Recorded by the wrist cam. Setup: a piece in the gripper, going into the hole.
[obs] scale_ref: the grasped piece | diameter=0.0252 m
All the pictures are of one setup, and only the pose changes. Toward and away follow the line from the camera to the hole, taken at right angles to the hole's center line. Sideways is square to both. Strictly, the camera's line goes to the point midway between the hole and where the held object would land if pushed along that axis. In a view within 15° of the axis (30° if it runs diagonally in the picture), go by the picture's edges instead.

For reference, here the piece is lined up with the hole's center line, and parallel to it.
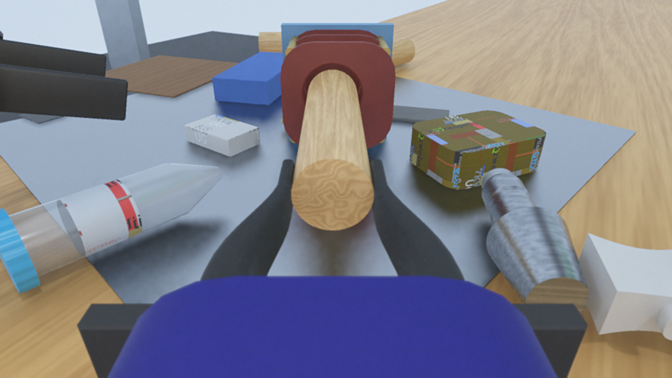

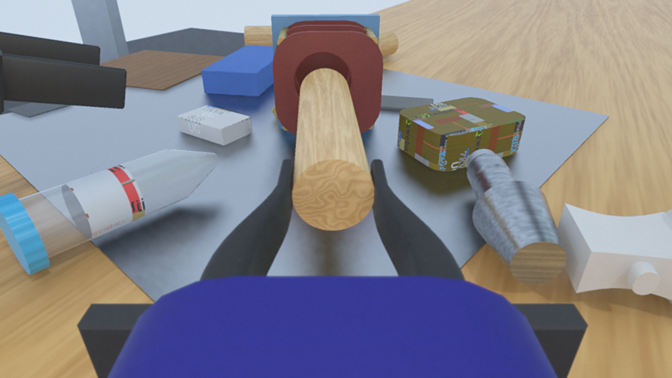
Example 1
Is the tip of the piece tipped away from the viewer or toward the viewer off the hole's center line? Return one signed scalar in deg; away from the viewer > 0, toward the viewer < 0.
0.0
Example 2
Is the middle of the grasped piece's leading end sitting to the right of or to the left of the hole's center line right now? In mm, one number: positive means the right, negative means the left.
0
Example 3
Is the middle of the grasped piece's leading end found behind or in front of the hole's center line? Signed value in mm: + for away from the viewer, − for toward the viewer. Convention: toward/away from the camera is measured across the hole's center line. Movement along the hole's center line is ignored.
2
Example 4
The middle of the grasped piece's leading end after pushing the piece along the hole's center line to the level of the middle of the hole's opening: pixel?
[324, 86]

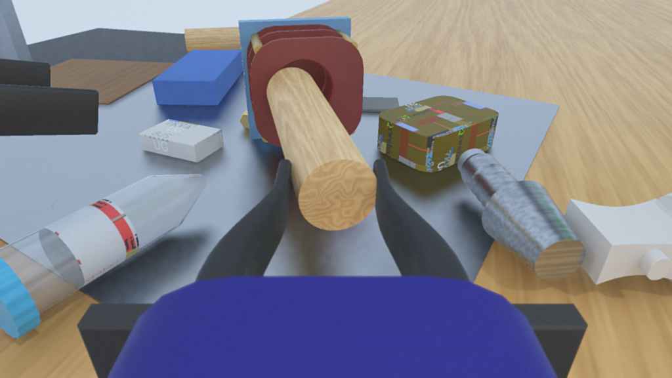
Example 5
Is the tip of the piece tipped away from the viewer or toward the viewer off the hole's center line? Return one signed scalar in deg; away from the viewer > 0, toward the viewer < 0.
0.0
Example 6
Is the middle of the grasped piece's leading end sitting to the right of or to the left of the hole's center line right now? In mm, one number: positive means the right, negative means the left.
-6
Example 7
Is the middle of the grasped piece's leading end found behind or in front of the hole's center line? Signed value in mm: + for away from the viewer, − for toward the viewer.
-3
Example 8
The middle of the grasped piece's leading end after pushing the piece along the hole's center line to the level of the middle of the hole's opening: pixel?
[291, 90]

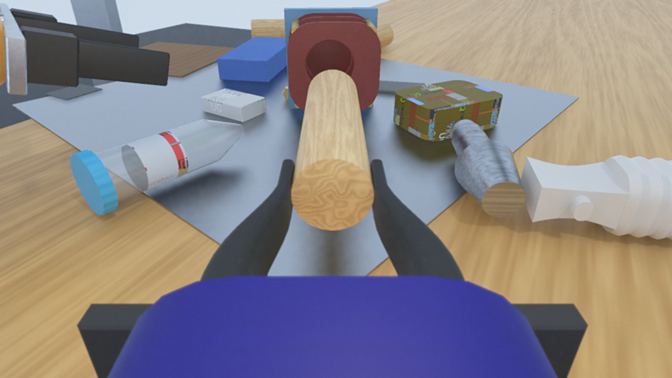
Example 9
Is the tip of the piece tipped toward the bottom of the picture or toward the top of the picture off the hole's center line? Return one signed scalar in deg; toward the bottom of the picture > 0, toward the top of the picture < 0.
1.0
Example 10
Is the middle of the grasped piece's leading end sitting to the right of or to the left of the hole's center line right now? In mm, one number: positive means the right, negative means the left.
-2
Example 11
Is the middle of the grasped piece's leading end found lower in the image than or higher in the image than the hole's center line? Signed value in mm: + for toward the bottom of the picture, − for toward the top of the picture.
0
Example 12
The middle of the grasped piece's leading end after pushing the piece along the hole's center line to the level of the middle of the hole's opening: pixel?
[327, 65]

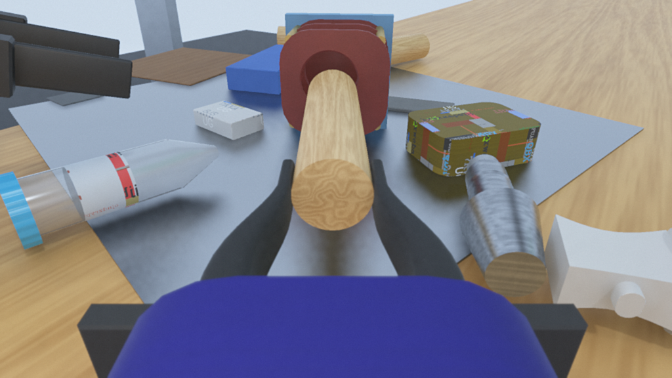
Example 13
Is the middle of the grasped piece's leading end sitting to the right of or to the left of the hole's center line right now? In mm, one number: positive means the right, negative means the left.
4
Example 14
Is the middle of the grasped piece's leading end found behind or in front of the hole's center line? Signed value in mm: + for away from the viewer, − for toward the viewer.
3
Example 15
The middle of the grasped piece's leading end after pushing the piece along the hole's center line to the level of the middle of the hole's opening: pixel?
[334, 87]

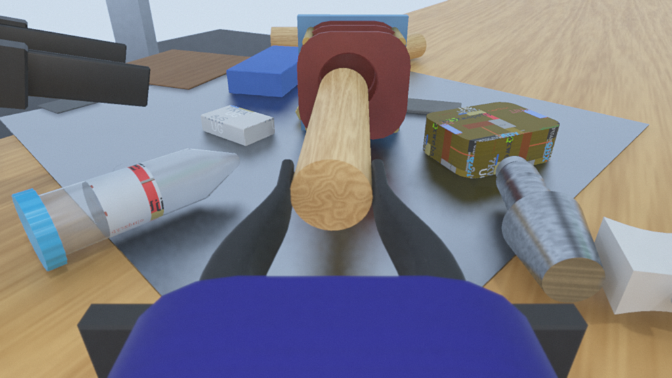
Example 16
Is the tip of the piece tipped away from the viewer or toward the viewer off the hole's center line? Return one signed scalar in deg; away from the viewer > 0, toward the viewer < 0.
-0.3
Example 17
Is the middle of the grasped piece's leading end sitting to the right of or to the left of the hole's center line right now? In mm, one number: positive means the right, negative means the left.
-3
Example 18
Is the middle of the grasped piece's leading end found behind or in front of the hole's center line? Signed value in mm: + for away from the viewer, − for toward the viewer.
3
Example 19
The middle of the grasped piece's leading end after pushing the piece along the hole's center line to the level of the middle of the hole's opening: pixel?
[343, 89]
